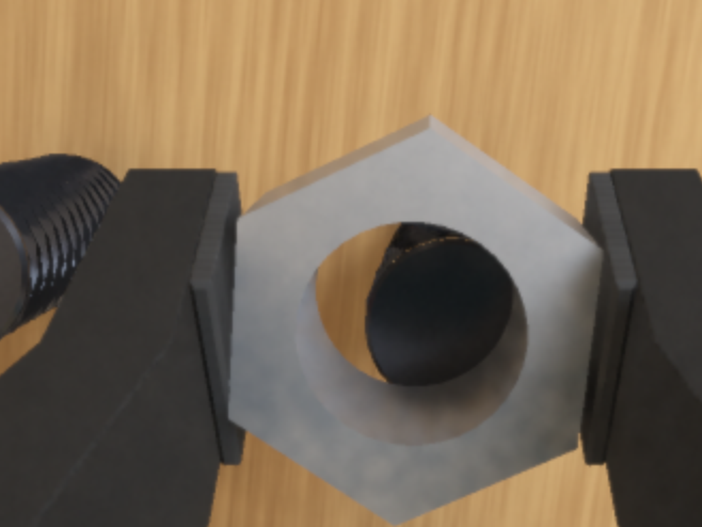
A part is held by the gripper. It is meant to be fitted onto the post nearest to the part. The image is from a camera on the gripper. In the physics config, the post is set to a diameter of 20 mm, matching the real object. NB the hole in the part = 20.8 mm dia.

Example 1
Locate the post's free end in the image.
[453, 327]
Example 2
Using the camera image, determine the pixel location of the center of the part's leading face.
[414, 292]
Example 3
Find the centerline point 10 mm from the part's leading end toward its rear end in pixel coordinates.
[412, 316]
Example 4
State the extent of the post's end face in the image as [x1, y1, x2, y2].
[369, 244, 537, 408]
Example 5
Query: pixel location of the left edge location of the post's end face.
[369, 327]
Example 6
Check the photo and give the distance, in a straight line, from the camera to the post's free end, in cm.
11.4 cm
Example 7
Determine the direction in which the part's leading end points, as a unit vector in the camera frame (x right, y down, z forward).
[0.02, -0.24, 0.97]
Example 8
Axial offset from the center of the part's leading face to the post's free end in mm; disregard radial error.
Hard to tell when looking along the axis: probably 0 to 11 mm. A side view would settle it.
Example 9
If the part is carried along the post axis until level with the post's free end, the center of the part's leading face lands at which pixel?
[415, 288]
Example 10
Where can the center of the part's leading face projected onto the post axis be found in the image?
[453, 332]
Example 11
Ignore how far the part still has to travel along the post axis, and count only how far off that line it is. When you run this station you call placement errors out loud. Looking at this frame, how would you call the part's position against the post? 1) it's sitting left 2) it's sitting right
1
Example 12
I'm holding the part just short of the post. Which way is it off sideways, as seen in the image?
Left.
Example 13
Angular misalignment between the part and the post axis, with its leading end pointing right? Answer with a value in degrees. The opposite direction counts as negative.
-1.2
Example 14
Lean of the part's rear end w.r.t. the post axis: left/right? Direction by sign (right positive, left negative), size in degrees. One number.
1.2
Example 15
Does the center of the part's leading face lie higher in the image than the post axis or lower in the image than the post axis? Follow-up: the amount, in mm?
4 mm higher
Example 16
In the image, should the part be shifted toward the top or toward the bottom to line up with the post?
Toward the bottom
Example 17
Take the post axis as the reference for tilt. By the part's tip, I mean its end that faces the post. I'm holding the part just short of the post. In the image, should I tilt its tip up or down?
Down
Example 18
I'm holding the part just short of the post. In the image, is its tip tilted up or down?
Up
